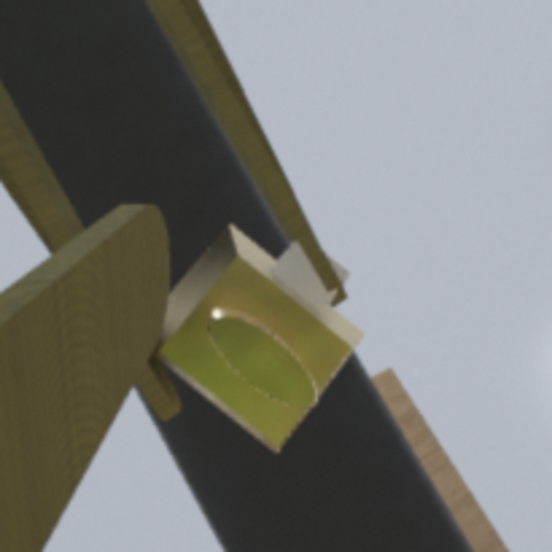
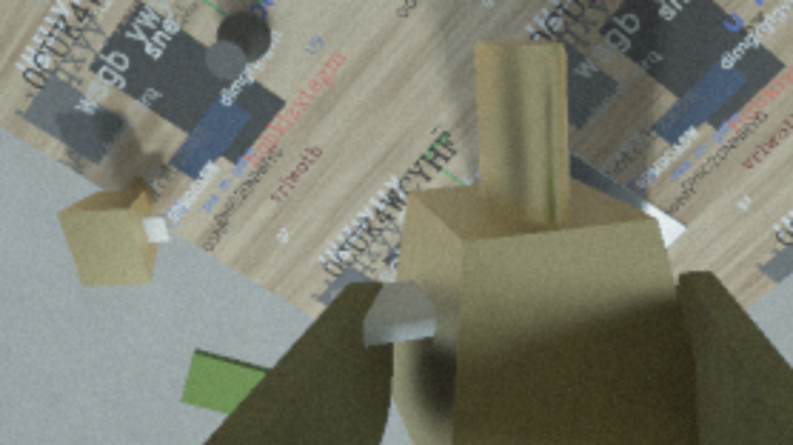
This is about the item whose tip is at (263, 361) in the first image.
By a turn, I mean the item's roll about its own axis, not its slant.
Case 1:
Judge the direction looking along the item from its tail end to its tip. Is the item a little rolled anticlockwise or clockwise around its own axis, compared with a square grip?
Clockwise
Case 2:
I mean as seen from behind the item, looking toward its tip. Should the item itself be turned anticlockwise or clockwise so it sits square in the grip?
Anticlockwise
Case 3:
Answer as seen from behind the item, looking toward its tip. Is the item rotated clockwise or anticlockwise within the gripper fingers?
Clockwise
